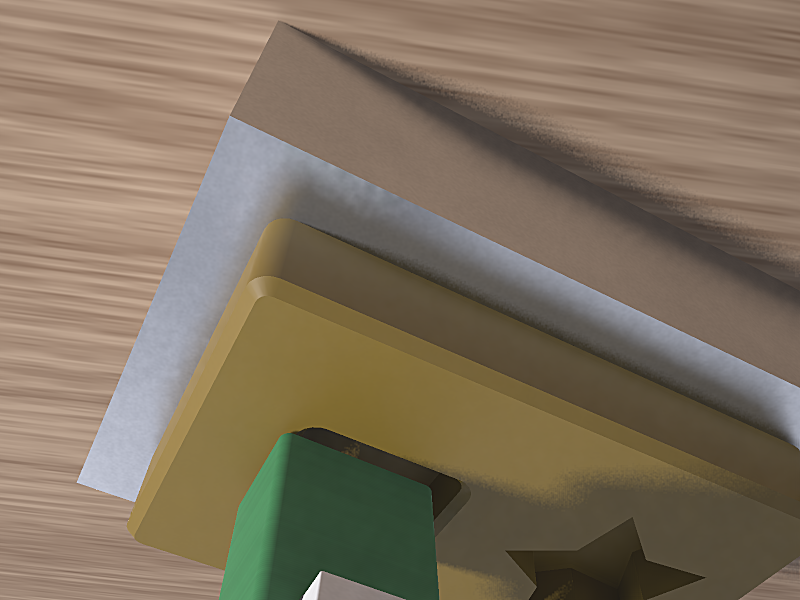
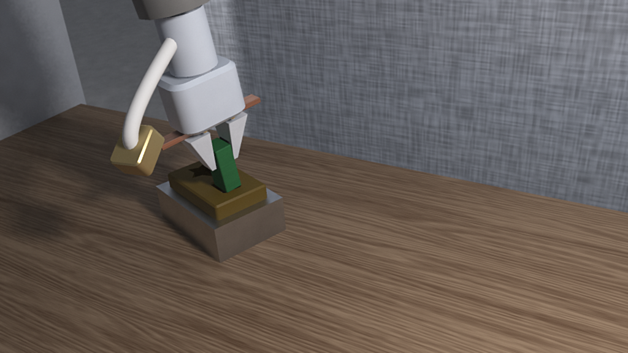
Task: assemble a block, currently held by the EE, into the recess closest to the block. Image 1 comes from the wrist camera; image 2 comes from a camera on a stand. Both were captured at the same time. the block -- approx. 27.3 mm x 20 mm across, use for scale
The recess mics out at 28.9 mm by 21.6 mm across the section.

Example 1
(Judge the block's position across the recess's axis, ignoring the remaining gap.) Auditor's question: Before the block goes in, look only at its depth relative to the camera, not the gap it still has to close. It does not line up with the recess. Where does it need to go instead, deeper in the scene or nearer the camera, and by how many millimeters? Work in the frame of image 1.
Deeper in the scene, 1.3 mm

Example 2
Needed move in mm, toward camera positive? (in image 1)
-1.3 mm

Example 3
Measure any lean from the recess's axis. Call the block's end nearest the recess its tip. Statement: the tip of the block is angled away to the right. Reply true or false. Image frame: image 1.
false

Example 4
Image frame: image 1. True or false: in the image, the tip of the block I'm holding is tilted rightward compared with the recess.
False

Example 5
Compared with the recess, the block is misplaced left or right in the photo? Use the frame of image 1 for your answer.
Left

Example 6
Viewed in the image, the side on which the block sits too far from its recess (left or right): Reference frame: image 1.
Left

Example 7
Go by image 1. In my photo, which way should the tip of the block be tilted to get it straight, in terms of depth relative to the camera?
Toward the camera

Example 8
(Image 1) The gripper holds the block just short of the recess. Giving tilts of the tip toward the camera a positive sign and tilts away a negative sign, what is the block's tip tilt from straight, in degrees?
-6°
